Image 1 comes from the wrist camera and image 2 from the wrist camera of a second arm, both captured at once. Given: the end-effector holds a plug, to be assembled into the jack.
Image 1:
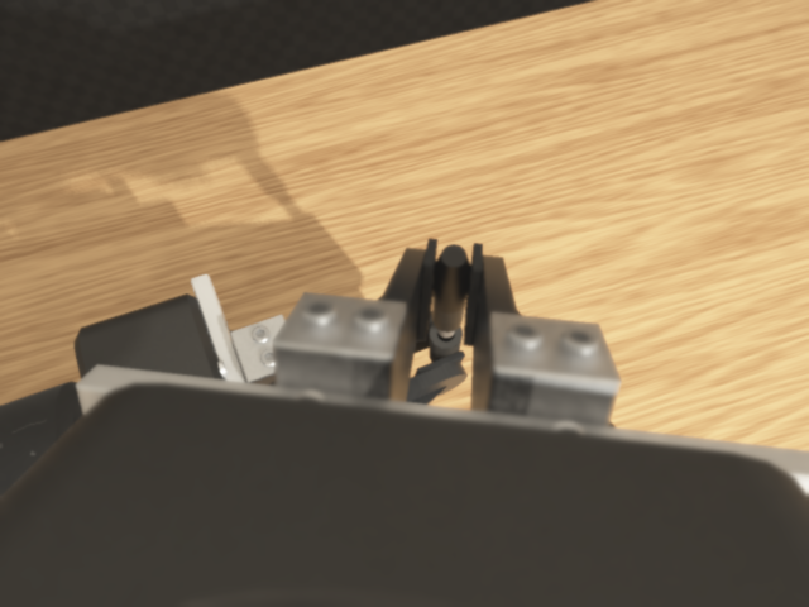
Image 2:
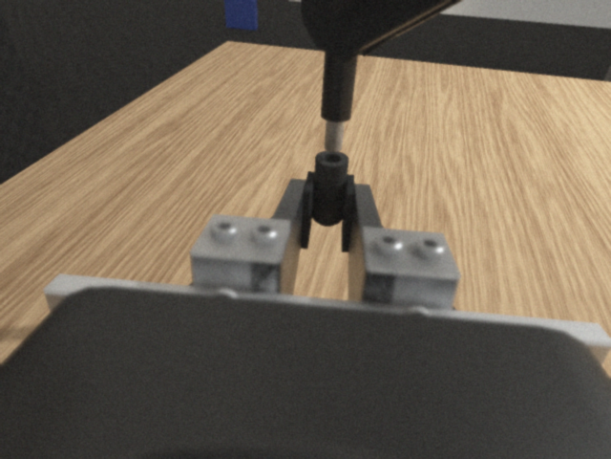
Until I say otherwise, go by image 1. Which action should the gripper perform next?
It's lined up and straight, so guide it straight in.
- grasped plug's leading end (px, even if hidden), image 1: (446, 330)
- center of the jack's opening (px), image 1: (446, 333)
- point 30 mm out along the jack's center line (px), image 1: (450, 296)
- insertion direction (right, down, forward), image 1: [0.03, 0.38, 0.93]
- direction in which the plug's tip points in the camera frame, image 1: [0.04, 0.37, 0.93]
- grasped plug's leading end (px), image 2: (332, 150)
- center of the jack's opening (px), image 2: (332, 158)
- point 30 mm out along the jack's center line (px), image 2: (340, 58)
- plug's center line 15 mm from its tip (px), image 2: (336, 102)
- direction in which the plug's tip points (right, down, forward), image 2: [-0.04, 0.78, 0.62]
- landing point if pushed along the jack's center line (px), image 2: (332, 158)
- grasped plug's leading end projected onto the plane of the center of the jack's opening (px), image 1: (445, 333)
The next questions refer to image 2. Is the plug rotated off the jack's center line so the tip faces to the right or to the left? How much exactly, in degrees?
0.3° left
